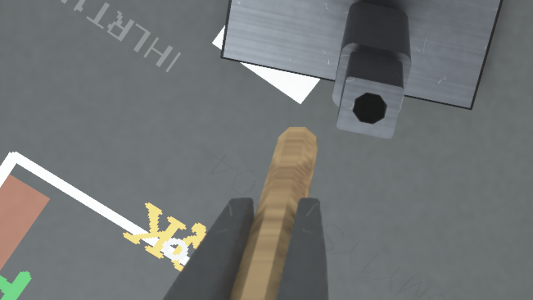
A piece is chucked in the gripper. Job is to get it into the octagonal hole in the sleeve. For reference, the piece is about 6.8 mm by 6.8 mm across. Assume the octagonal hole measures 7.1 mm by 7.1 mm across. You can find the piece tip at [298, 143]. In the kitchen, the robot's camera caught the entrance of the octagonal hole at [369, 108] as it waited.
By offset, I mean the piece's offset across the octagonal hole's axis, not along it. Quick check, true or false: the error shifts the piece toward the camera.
True
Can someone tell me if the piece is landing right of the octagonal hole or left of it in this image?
It's landing left of it.
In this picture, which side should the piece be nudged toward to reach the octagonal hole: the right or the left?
It should be nudged toward the right.
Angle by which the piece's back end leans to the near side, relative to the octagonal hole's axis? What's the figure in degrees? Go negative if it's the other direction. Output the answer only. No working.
0
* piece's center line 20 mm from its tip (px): [284, 198]
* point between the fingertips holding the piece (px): [277, 215]
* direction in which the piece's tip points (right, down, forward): [0.00, -0.38, 0.93]
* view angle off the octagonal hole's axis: 23°
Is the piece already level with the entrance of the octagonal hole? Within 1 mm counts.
no
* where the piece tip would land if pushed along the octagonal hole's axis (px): [312, 84]
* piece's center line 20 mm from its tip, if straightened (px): [284, 198]
